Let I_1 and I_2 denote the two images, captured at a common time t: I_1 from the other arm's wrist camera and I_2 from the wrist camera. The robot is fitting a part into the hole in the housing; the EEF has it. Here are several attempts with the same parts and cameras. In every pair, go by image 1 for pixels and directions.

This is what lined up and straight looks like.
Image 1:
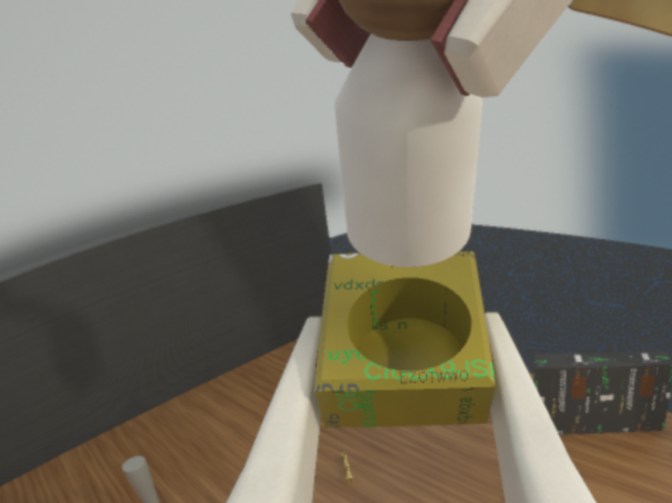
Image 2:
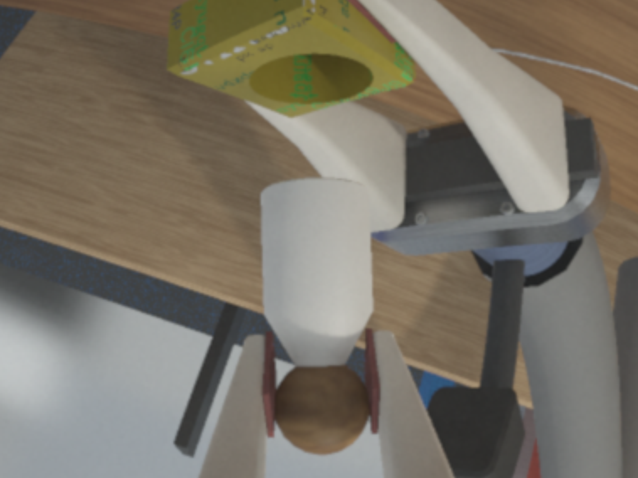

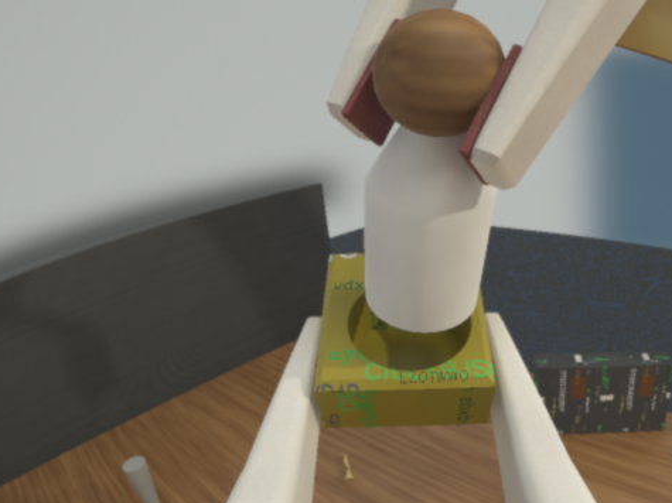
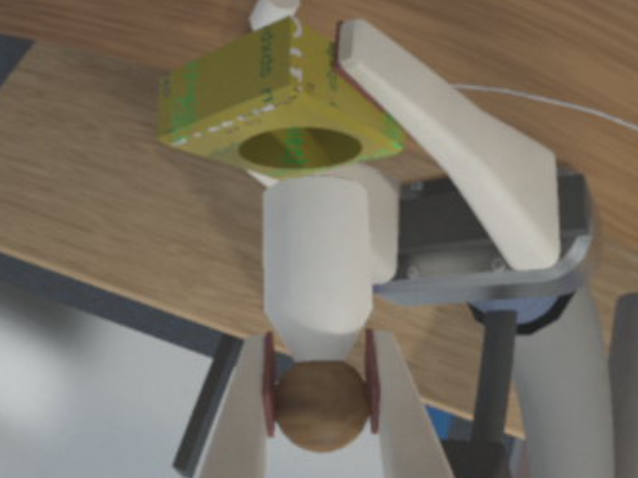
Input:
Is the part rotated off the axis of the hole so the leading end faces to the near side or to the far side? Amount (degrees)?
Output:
near side, 3°
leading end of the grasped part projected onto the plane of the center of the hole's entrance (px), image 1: [420, 326]

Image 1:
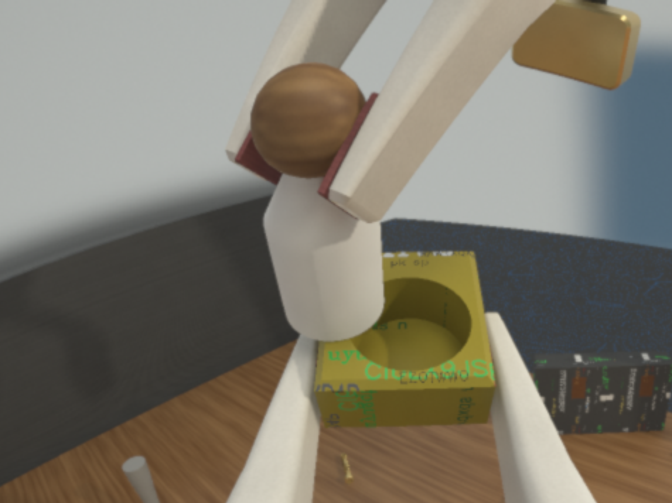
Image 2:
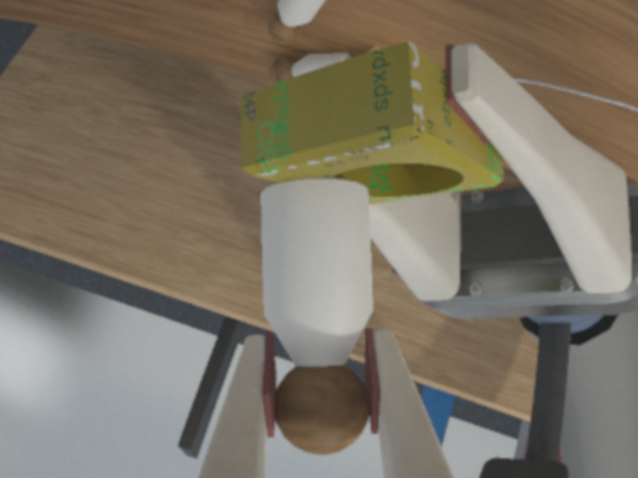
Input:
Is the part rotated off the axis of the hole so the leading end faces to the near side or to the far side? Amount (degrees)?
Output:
0°
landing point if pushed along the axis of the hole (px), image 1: [334, 304]
